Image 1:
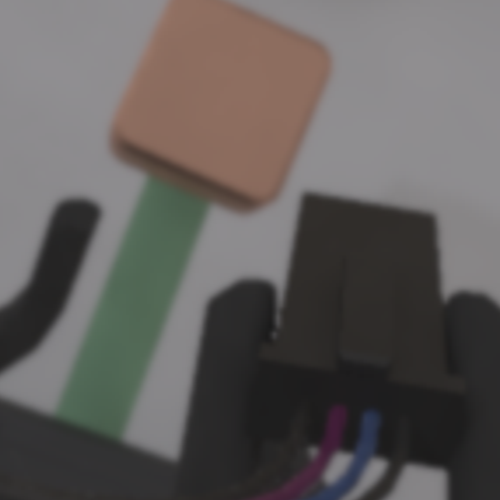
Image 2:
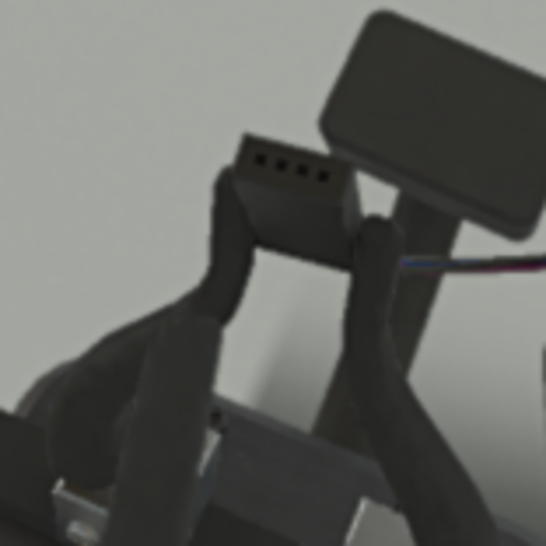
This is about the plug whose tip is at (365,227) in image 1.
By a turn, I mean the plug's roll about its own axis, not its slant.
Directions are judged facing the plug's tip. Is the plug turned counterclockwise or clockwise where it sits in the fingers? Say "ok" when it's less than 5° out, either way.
Counterclockwise
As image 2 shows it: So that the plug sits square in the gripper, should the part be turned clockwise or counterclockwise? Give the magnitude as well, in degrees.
Clockwise, 7°
